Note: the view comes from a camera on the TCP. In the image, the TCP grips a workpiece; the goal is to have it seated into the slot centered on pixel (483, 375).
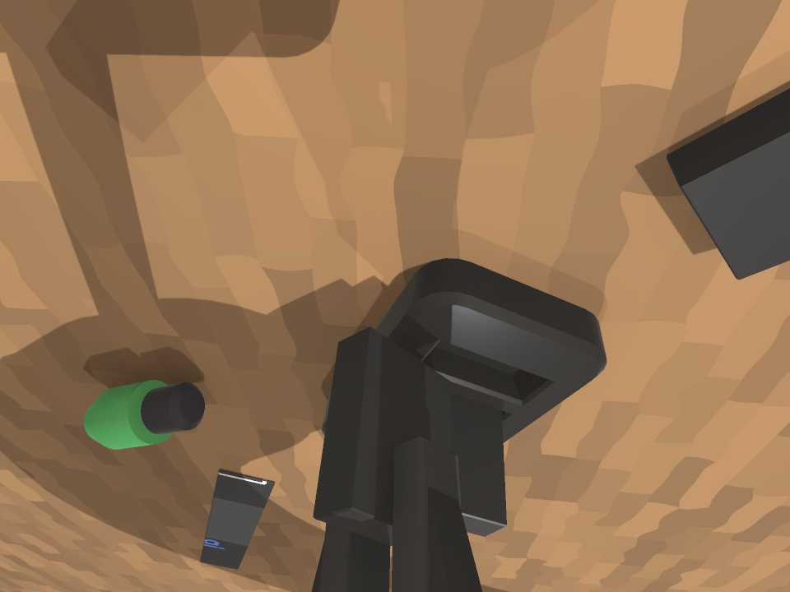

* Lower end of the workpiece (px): (396, 361)
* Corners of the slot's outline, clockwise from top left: (440, 343), (549, 382), (521, 403), (418, 368)
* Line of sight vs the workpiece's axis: 58 degrees
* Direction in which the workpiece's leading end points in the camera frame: [0.05, -0.77, 0.63]
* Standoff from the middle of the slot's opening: 4 mm
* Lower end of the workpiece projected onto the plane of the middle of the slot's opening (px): (398, 344)
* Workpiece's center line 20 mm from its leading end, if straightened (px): (386, 451)
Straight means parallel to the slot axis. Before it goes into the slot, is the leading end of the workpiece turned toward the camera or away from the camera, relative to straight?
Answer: toward
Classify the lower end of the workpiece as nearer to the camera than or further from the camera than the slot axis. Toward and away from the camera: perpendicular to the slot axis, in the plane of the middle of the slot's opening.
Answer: Nearer
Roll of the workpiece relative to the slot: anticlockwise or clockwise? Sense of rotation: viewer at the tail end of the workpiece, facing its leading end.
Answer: Clockwise
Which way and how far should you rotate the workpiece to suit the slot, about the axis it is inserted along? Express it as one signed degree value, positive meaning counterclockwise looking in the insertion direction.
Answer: +25°
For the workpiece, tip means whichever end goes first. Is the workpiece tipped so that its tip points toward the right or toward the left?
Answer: Its tip points toward the left.
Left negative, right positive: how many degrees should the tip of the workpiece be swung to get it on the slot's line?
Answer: 3°
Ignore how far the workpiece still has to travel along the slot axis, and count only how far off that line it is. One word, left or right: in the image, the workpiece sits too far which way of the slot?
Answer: left
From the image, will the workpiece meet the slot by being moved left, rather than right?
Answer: No
